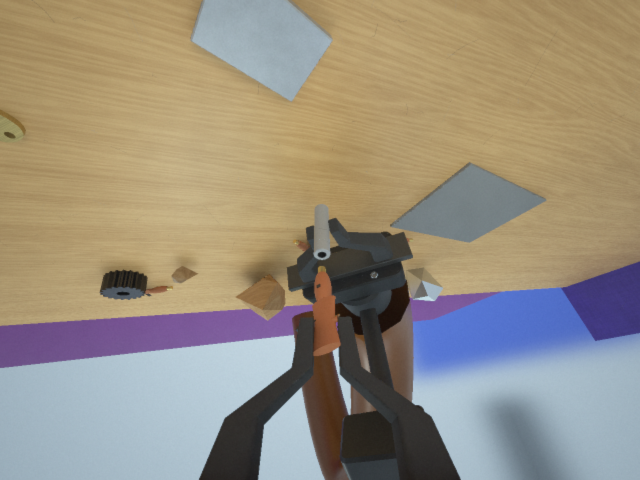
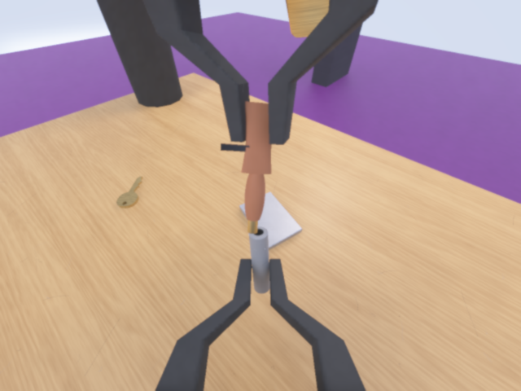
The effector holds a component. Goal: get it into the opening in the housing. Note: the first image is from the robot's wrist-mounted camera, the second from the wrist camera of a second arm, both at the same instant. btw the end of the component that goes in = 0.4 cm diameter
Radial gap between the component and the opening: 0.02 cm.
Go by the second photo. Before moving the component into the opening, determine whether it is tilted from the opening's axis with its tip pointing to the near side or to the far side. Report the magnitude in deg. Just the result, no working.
13 deg to the near side
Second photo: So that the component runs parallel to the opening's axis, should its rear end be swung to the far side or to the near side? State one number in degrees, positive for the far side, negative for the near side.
-13
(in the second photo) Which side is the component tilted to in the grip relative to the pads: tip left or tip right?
left
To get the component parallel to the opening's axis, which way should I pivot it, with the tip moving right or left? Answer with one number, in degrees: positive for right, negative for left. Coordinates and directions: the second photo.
8
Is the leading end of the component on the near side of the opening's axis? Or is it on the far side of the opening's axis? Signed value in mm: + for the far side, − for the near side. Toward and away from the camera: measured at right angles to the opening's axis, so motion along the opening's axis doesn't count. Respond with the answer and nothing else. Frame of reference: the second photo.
-4.9
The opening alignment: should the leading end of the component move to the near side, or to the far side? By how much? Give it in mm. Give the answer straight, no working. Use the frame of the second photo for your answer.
4.9 mm to the far side
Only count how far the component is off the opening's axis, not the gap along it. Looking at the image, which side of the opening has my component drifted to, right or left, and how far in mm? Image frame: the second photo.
Left, 2.5 mm
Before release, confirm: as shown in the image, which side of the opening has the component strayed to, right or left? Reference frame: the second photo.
Left
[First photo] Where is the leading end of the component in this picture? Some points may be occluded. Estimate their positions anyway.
[321, 268]
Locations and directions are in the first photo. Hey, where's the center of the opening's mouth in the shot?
[322, 254]
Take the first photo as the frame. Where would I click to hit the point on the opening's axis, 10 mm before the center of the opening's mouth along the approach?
[322, 270]
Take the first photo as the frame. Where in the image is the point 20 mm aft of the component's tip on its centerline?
[323, 295]
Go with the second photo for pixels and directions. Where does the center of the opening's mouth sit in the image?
[258, 232]
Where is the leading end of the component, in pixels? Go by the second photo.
[252, 231]
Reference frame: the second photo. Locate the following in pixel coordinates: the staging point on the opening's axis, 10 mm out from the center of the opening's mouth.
[257, 213]
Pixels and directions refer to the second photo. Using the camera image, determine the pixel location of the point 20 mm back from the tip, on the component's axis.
[255, 183]
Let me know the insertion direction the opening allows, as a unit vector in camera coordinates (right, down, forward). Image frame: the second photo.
[0.05, 0.86, 0.51]
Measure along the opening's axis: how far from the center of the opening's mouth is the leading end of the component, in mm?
4.6 mm
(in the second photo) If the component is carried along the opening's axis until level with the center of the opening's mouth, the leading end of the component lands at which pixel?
[253, 240]
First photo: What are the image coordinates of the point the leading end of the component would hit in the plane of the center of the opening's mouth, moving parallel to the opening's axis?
[321, 261]
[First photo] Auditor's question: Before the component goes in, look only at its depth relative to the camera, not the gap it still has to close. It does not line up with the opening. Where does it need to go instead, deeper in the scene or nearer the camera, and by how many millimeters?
Nearer the camera, 5.5 mm
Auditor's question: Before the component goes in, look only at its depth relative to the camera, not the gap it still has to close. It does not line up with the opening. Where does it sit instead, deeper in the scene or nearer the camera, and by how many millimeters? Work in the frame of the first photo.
Deeper in the scene, 5.5 mm
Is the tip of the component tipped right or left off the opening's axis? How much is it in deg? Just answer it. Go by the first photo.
2 deg left
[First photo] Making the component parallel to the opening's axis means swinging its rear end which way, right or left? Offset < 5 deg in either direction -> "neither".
neither
